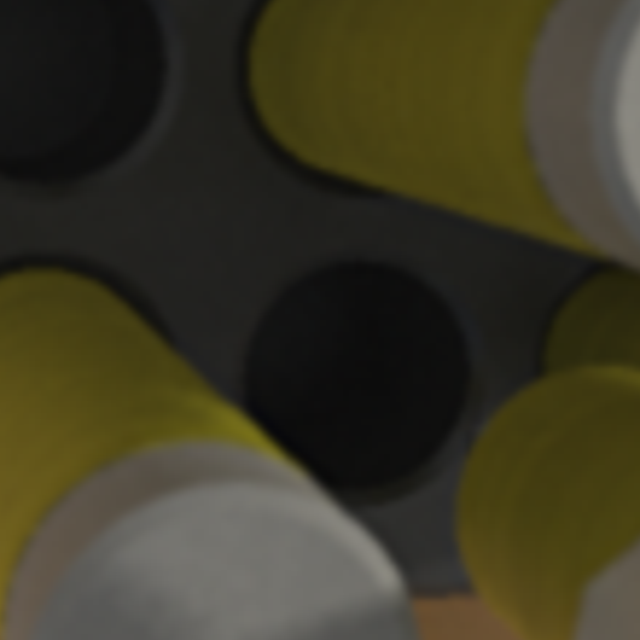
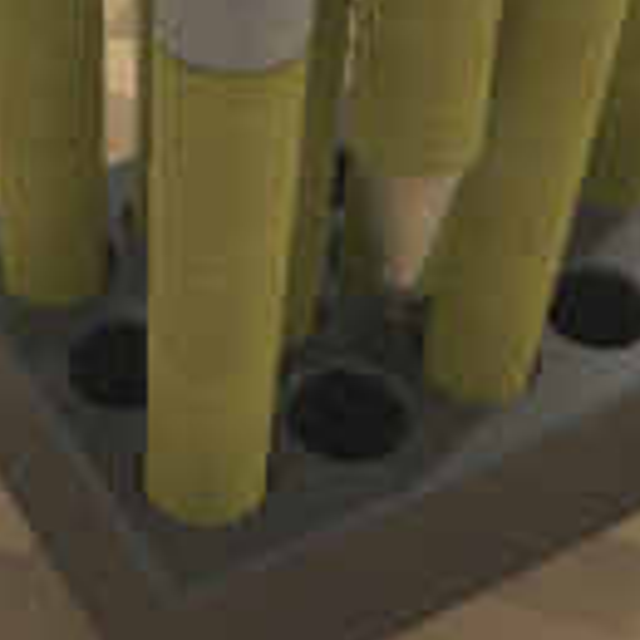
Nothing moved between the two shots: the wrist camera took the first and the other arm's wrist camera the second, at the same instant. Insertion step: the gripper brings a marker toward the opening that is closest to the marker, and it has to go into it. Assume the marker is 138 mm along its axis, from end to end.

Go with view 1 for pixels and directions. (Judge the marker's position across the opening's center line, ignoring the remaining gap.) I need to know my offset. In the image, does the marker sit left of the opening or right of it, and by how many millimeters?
Right of it, 4.7 mm
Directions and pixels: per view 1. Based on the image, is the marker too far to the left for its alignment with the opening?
No
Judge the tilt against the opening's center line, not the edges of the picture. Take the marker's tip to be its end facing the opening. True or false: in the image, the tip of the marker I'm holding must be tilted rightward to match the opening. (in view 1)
False
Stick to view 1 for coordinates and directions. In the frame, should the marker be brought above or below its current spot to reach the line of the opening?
Above
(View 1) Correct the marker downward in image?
No
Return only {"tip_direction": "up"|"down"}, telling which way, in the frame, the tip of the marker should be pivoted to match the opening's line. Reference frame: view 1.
{"tip_direction": "up"}
